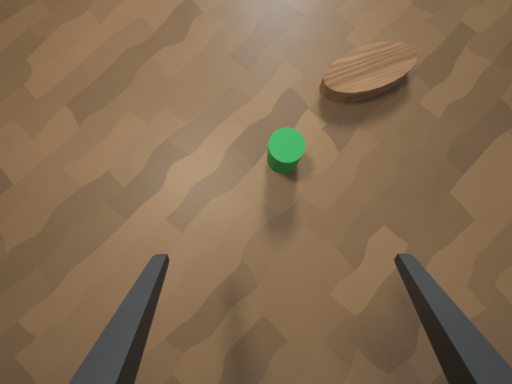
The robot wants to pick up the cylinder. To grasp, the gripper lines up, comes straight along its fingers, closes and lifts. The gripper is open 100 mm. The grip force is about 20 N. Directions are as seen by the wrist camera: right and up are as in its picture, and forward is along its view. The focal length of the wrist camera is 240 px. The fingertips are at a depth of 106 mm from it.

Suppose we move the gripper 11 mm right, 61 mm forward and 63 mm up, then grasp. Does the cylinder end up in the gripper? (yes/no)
yes

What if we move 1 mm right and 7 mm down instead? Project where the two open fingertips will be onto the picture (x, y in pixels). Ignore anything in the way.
[170, 271] and [397, 271]

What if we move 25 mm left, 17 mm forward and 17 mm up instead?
[131, 214] and [326, 213]
